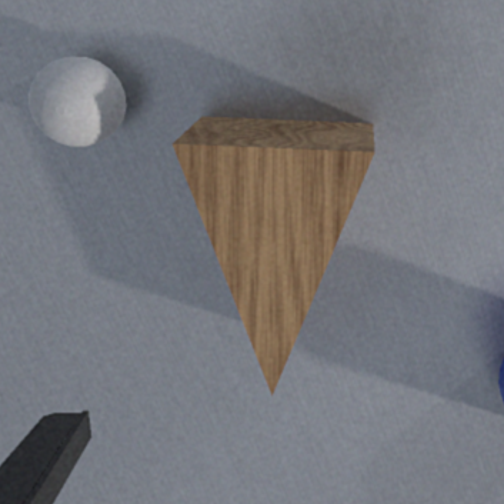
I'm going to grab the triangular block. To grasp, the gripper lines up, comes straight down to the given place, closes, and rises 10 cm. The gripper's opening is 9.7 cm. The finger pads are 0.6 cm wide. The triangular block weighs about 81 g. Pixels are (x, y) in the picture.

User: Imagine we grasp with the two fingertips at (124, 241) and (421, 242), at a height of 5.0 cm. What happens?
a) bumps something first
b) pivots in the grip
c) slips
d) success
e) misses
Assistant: e
